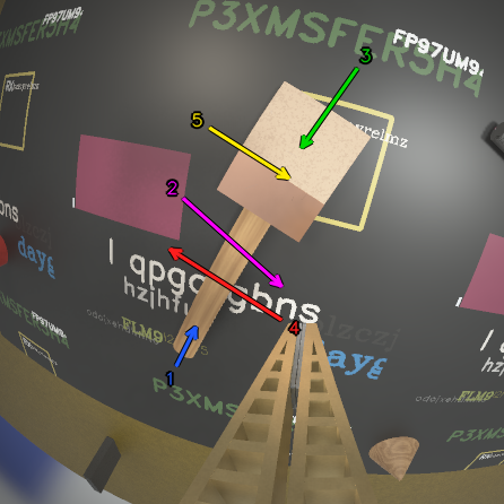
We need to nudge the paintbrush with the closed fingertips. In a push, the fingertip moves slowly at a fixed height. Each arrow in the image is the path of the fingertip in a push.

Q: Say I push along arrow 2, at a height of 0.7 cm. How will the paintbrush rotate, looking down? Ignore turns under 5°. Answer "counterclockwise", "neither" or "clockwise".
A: counterclockwise
